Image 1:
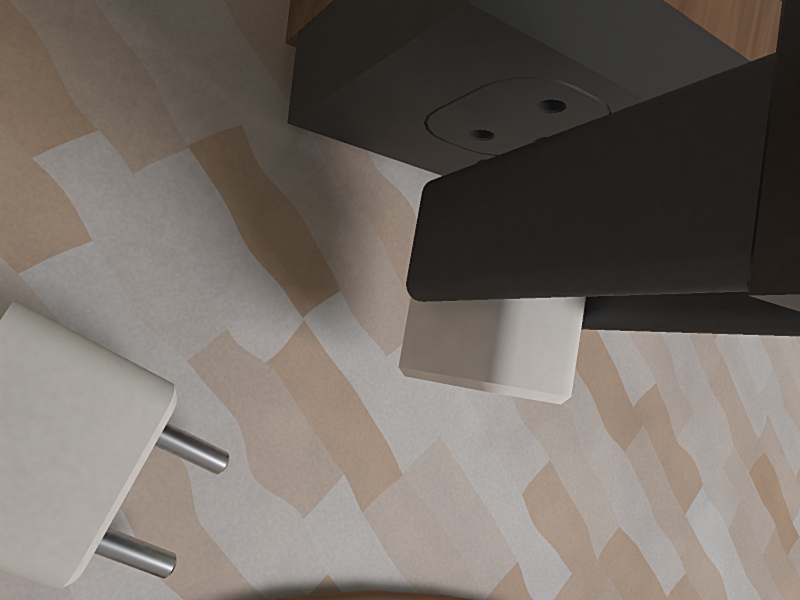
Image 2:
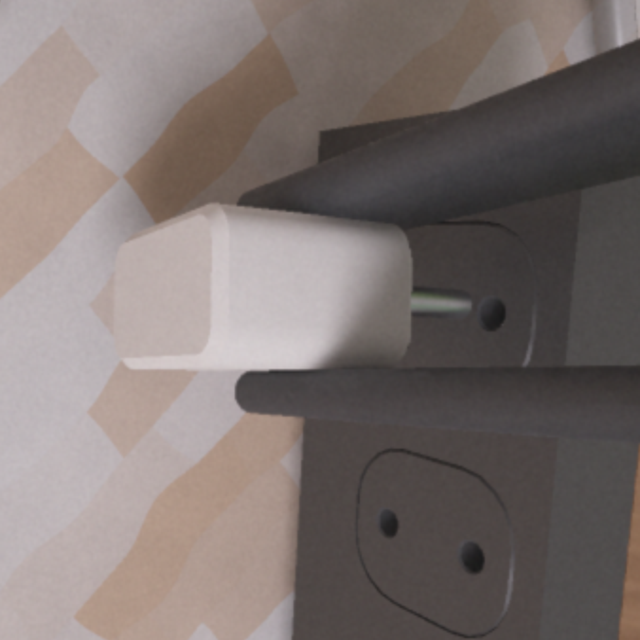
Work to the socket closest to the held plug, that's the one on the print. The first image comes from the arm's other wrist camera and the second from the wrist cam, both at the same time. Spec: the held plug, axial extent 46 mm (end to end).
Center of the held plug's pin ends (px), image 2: (420, 309)
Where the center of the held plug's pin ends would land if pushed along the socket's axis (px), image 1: (517, 120)
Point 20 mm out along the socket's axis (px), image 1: (507, 221)
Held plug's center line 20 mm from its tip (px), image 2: (315, 302)
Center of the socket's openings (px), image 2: (444, 308)
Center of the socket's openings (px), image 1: (513, 121)
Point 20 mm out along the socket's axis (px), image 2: (351, 309)
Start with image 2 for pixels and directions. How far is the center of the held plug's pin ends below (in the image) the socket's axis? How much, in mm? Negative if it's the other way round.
0
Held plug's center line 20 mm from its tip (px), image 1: (498, 253)
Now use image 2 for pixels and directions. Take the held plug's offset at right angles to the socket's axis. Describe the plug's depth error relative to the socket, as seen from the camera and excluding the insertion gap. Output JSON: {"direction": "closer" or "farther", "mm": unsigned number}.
{"direction": "closer", "mm": 1}
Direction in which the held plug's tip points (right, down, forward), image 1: [0.17, -0.98, 0.10]
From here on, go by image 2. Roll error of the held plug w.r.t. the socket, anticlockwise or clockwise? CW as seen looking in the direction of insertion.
Anticlockwise
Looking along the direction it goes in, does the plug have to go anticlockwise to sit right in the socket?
No
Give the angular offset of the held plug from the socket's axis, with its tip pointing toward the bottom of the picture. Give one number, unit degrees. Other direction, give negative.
+2.9
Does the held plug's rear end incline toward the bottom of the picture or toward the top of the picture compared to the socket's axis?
Up
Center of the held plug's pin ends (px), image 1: (515, 152)
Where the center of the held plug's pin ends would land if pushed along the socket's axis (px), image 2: (448, 308)
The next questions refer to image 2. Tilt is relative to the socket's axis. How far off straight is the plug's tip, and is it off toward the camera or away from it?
4.9°, toward the camera
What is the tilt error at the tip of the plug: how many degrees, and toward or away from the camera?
4.9° toward the camera
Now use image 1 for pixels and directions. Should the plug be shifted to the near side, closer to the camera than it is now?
No
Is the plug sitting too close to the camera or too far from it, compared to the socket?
Too close
